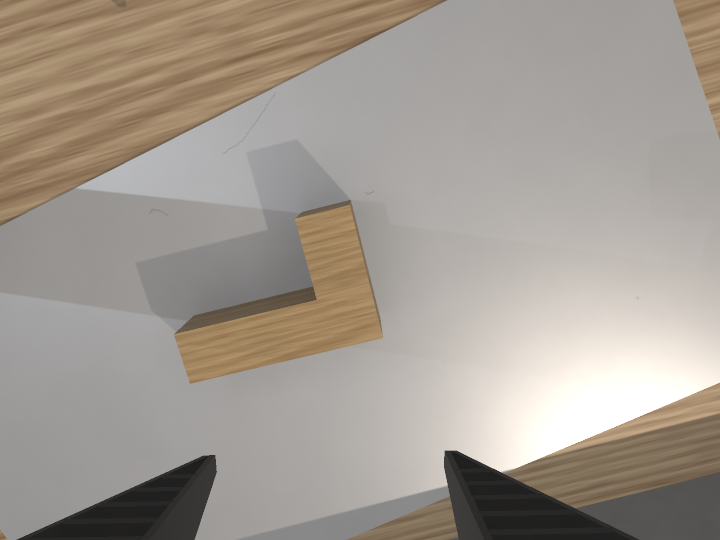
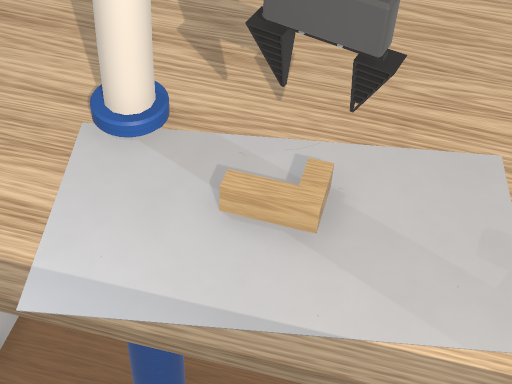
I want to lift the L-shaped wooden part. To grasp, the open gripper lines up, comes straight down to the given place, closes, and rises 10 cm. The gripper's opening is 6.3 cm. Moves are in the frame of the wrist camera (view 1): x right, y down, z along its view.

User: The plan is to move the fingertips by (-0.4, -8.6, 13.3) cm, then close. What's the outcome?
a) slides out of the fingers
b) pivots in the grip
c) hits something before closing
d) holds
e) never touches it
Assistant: d

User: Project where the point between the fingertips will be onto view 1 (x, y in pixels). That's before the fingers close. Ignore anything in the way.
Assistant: (336, 206)

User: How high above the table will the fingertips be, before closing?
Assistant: 1.5 cm
